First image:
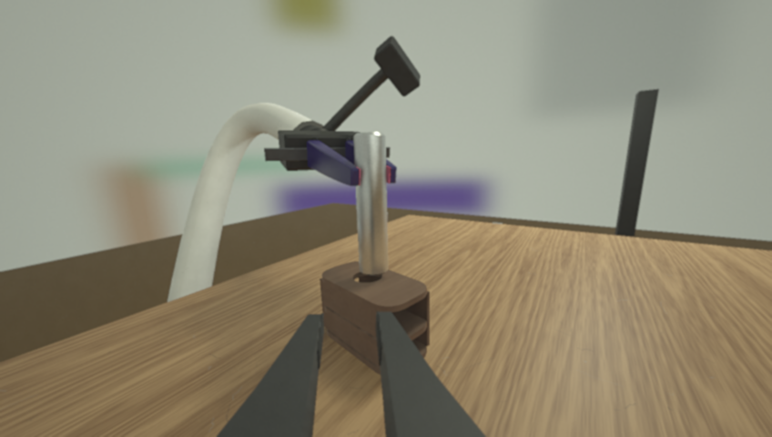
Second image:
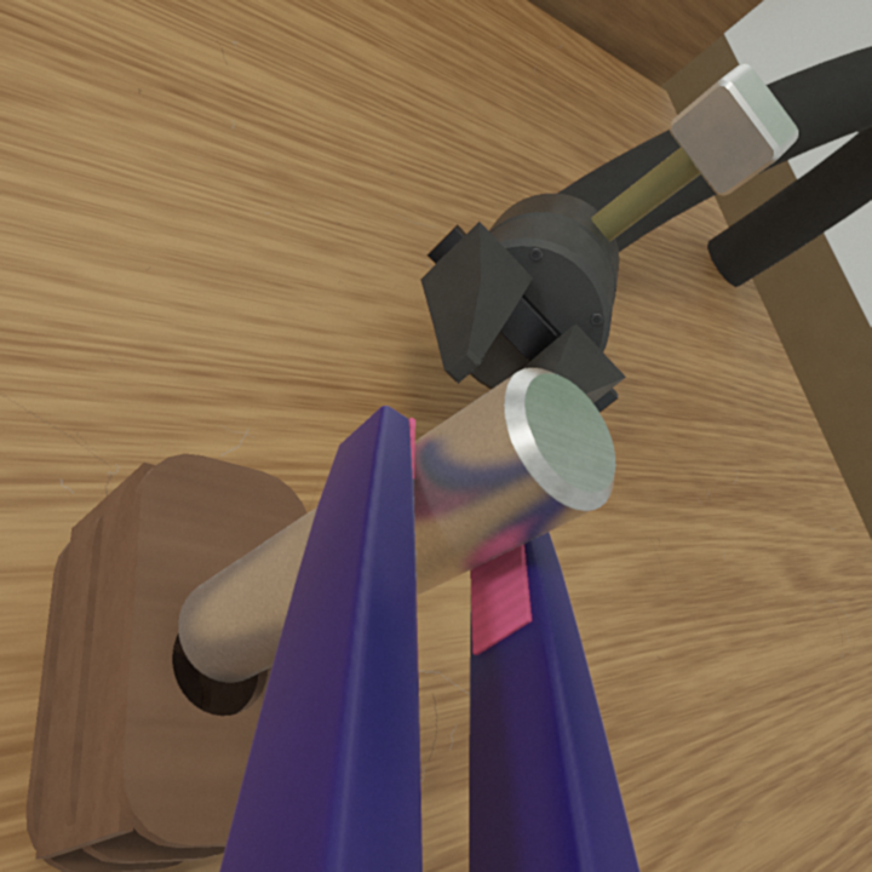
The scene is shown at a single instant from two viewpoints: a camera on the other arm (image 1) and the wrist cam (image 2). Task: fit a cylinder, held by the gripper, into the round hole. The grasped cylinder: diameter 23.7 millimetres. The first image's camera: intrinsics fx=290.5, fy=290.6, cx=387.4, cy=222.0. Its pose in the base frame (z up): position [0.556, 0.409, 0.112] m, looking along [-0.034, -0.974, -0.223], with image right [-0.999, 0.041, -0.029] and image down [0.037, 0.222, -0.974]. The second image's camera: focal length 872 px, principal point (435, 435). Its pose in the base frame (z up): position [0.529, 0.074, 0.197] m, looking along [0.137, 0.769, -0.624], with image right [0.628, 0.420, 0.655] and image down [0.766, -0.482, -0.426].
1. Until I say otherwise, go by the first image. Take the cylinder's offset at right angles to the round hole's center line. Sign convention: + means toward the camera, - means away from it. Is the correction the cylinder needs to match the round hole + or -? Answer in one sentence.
The correction is -.

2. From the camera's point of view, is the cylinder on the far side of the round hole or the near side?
The near side

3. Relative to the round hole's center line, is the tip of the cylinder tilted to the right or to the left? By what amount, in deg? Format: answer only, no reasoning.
left, 0.6°

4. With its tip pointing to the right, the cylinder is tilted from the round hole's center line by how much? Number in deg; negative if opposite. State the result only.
-0.6

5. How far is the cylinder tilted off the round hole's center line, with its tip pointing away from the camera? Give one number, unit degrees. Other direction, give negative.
-1.3

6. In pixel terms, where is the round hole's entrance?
(367, 276)

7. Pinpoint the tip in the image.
(373, 271)

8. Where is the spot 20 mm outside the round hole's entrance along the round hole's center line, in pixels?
(366, 253)

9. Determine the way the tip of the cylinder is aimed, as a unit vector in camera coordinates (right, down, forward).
[0.02, 0.98, 0.20]

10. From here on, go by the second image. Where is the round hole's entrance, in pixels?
(221, 661)

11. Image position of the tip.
(223, 632)

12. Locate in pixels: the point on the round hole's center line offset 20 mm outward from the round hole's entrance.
(268, 637)

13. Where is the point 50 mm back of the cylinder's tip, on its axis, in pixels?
(348, 560)

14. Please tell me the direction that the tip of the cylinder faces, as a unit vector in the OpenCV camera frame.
[-0.64, 0.42, 0.64]

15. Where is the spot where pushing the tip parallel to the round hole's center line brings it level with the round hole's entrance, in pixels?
(211, 638)

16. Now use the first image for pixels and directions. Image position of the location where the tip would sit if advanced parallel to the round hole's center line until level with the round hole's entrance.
(374, 277)
